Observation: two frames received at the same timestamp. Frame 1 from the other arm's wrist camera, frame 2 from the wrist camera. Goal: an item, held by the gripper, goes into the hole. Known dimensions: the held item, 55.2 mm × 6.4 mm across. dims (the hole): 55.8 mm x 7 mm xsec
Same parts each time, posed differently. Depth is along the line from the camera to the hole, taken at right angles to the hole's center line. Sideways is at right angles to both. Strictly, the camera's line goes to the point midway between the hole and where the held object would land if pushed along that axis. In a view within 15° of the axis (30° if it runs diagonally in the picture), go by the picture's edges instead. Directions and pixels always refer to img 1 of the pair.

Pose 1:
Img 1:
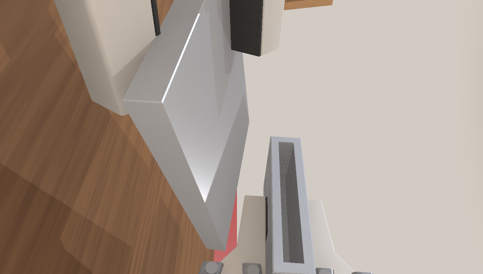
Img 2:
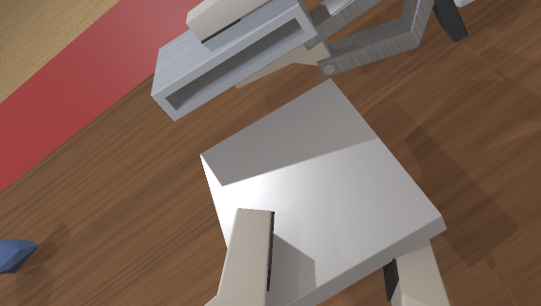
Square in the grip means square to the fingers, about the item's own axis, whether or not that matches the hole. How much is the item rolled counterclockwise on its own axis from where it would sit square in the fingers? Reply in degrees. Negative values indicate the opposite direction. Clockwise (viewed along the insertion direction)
29

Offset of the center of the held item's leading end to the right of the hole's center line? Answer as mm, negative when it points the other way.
-23

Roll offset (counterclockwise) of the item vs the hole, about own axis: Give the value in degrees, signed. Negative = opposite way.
-6

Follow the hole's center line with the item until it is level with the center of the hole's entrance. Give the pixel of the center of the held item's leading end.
(230, 187)

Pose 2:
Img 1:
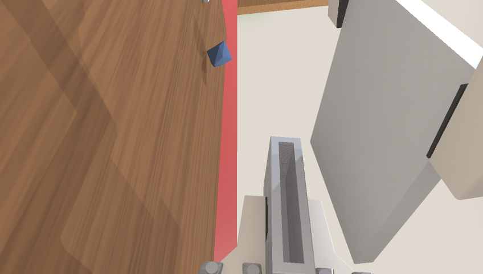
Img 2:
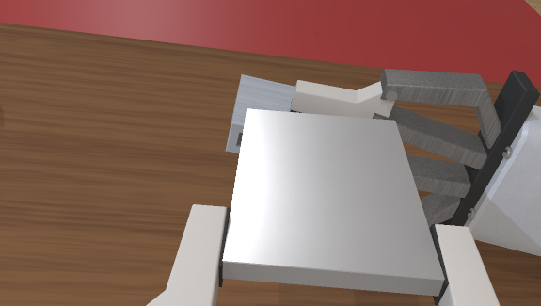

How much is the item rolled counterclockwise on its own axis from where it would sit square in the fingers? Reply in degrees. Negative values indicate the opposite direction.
0

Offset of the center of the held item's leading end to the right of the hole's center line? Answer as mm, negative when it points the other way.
17

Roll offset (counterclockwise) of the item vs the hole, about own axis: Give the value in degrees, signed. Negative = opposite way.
9

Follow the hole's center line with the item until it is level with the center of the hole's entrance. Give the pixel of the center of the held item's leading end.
(334, 196)

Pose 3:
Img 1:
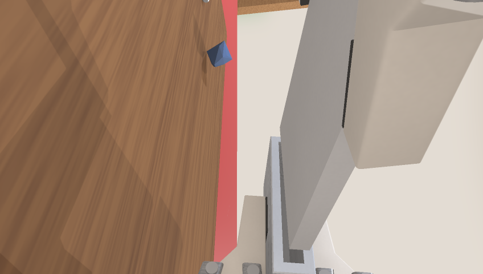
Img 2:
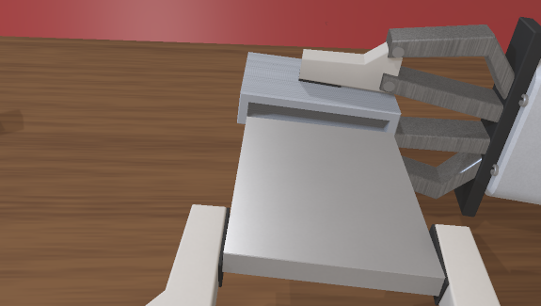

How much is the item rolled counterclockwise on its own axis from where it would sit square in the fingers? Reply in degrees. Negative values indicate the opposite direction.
-2

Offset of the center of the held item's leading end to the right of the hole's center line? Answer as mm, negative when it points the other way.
0

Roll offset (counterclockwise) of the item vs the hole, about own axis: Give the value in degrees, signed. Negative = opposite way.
1

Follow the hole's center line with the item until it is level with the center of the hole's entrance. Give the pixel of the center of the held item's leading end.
(288, 192)

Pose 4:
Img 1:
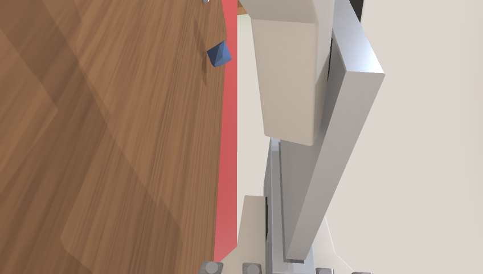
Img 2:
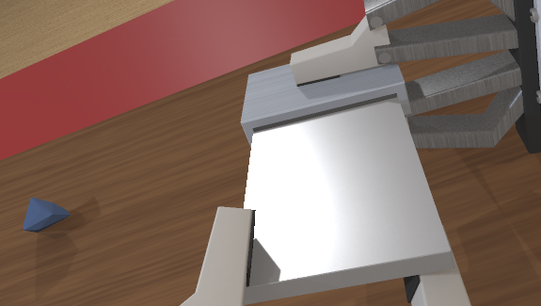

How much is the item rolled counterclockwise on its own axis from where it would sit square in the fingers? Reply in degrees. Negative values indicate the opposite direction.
22

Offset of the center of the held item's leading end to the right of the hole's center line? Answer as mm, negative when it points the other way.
0

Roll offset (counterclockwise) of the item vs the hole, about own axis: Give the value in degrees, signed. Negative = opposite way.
0

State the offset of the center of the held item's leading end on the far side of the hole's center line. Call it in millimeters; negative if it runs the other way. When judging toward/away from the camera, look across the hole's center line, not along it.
0

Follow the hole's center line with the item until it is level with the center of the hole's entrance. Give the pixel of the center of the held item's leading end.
(289, 193)

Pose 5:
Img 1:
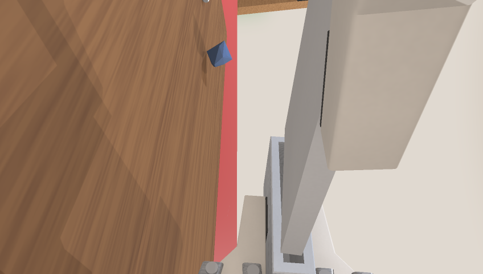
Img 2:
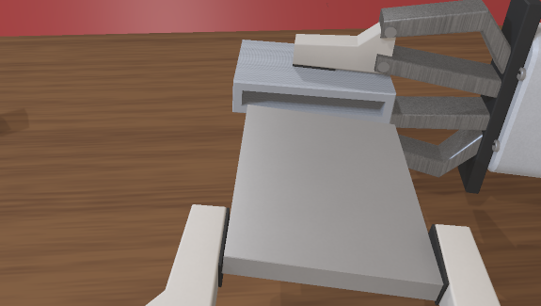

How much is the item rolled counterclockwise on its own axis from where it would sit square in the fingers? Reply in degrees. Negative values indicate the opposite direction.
-4

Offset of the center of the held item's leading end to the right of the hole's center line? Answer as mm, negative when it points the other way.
0

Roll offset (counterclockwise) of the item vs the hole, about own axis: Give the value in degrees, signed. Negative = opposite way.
-4

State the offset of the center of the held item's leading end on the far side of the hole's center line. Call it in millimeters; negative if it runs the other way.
-3

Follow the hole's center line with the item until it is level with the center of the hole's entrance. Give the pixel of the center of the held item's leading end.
(287, 197)
